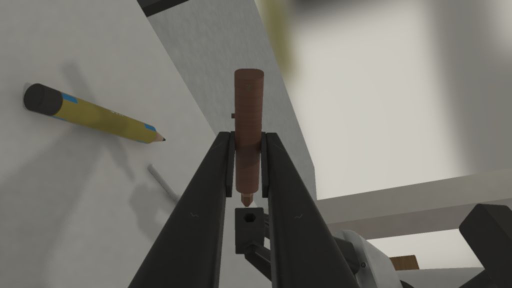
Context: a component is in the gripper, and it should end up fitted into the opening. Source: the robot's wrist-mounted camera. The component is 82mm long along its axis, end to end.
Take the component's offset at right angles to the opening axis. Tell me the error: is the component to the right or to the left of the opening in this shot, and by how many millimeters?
To the left, 1.8 millimeters

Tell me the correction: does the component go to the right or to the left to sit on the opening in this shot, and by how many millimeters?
To the right, 1.8 millimeters

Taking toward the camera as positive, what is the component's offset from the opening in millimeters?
-4.0 mm
